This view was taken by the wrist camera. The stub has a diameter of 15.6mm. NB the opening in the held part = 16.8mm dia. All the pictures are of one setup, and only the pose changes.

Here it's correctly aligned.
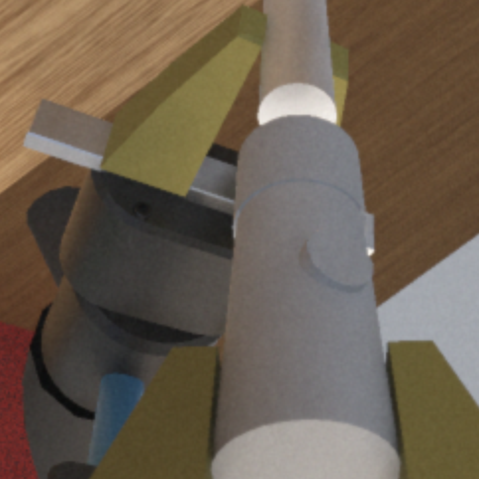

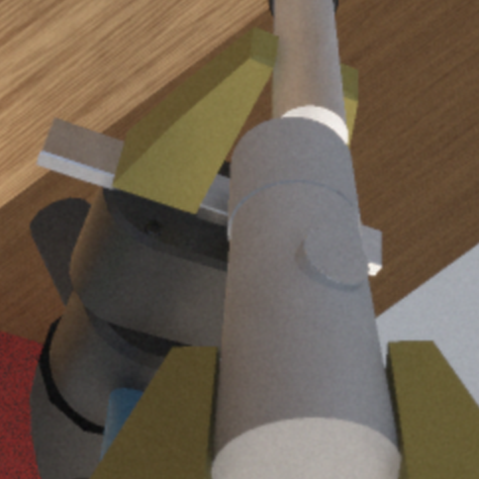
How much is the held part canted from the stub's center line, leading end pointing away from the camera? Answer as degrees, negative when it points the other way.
0

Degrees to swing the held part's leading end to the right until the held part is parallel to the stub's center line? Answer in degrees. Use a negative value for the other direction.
1

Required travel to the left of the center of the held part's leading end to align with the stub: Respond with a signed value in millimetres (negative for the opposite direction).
-3.7

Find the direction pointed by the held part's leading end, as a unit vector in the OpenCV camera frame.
[-0.05, -0.65, 0.75]

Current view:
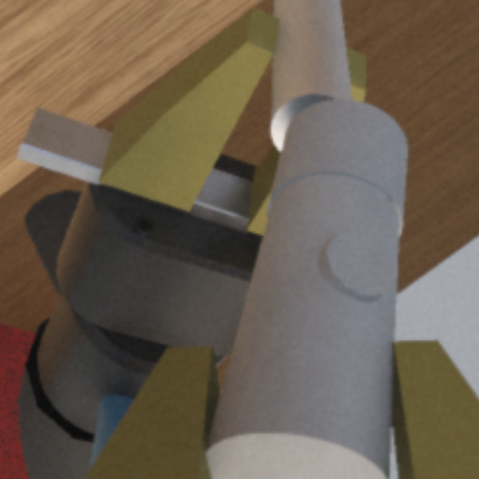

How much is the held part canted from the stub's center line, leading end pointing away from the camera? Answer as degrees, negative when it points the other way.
-5

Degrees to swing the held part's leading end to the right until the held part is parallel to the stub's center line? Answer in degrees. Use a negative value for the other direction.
-10

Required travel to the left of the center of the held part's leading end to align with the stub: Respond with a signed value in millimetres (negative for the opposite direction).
5.6

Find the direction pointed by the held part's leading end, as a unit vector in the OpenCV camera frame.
[0.13, -0.72, 0.68]

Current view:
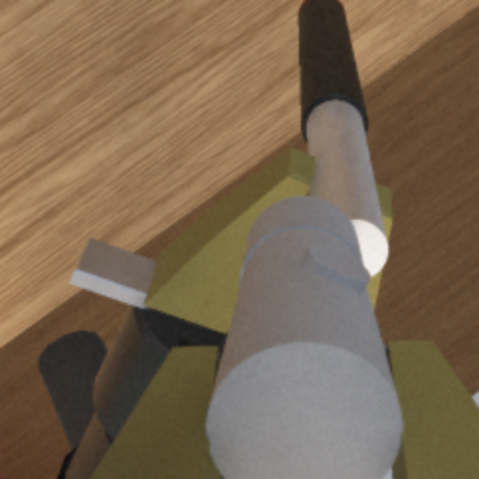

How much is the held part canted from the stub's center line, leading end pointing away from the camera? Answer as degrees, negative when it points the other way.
13

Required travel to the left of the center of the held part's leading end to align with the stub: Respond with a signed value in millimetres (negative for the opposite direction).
-9.4

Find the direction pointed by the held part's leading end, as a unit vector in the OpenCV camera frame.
[-0.02, -0.30, 0.95]

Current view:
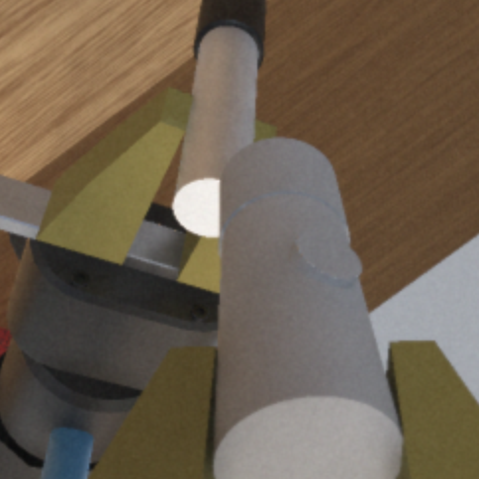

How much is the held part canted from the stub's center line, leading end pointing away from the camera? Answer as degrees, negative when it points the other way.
8

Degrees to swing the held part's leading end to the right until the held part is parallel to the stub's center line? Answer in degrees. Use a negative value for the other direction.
3

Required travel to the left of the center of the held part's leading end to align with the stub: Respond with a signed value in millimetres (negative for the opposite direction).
12.7

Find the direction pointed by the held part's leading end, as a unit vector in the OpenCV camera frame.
[-0.10, -0.56, 0.82]
